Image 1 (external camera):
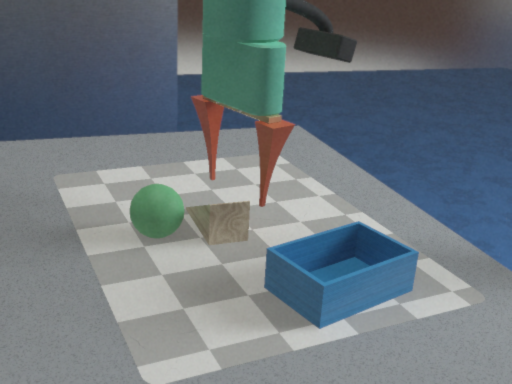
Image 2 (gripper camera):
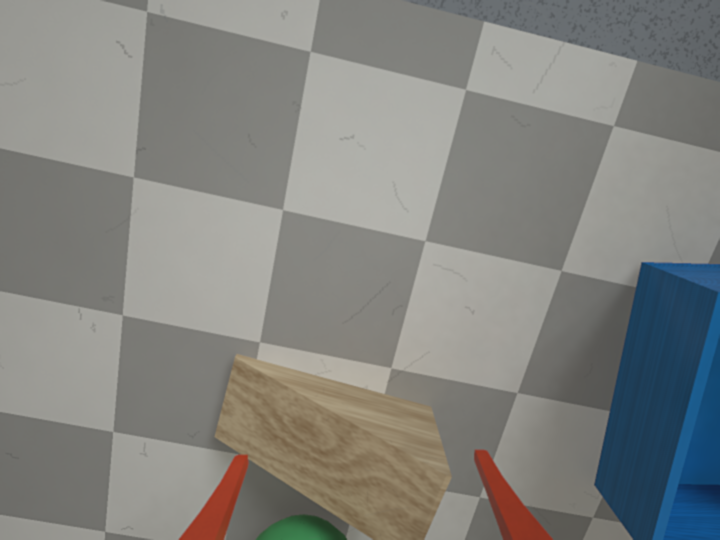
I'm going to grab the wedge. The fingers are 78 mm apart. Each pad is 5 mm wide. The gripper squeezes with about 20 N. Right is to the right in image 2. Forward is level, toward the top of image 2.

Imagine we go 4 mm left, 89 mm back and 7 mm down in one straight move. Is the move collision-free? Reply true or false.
false
